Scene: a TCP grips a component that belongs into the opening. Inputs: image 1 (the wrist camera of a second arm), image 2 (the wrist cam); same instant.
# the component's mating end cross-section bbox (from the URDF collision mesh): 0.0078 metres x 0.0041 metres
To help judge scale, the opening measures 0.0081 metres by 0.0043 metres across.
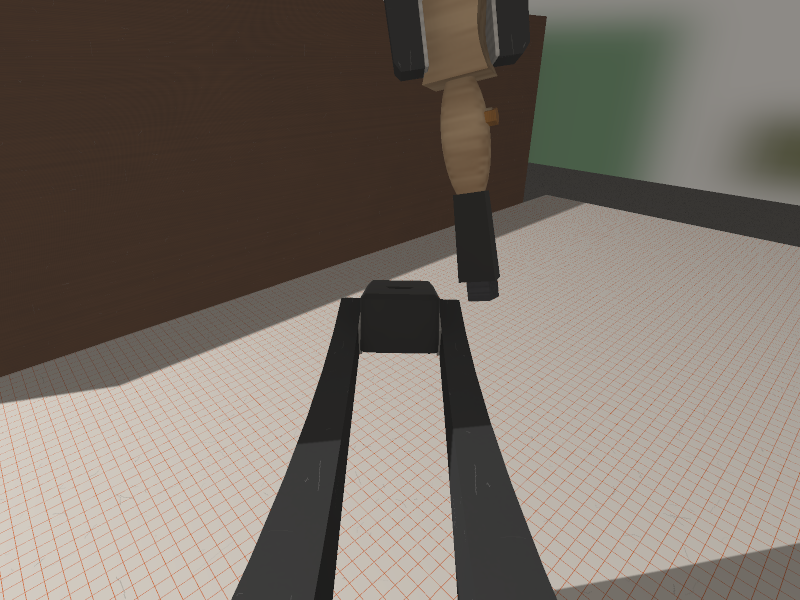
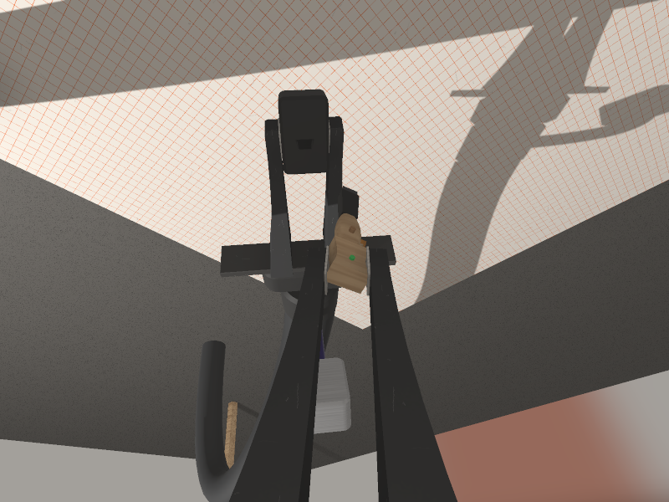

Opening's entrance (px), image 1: [399, 287]
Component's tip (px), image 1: [481, 299]
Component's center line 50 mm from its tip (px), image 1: [460, 79]
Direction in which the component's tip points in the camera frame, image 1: [0.14, 0.97, 0.21]
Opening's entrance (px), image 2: [305, 144]
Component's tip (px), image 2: [348, 191]
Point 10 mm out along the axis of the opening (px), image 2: [306, 151]
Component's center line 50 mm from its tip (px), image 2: [347, 251]
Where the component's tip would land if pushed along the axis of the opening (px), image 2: [348, 191]
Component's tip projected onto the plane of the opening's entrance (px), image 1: [481, 301]
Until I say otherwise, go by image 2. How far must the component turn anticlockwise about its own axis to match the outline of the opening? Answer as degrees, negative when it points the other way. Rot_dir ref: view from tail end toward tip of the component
24.2
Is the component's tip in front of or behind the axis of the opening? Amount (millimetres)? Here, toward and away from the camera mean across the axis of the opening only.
Behind, 28 mm
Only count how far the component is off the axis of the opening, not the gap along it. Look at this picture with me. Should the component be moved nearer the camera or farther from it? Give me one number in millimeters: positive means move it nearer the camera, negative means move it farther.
+28 mm
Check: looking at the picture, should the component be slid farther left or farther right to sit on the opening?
Farther left
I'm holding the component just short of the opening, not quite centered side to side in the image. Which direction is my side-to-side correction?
Leftward.
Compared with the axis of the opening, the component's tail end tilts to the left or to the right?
Left
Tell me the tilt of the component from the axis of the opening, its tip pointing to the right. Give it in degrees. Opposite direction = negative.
8.9
